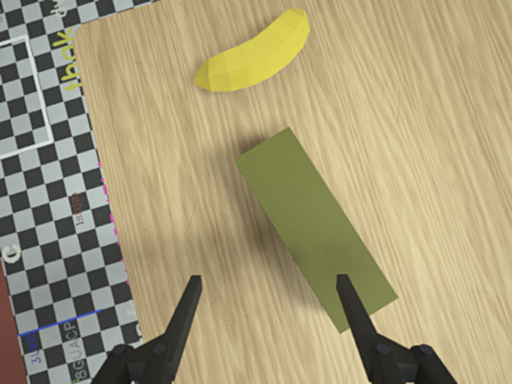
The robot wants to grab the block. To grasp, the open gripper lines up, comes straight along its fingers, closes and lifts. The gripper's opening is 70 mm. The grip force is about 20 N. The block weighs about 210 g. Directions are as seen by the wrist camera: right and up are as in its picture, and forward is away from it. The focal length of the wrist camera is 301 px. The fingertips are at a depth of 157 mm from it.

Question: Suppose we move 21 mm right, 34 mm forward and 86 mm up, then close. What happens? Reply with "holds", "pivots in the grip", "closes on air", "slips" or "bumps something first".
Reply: closes on air

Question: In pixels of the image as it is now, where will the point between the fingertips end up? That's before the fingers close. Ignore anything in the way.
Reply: (300, 130)

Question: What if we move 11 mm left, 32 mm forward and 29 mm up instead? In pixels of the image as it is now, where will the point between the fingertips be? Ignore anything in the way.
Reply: (249, 220)

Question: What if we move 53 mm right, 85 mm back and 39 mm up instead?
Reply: (504, 226)

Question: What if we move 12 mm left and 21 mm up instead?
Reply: (245, 242)

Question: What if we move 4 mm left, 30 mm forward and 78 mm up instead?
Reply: (259, 141)

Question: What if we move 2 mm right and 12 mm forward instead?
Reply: (271, 275)

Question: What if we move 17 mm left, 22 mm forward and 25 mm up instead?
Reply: (237, 229)
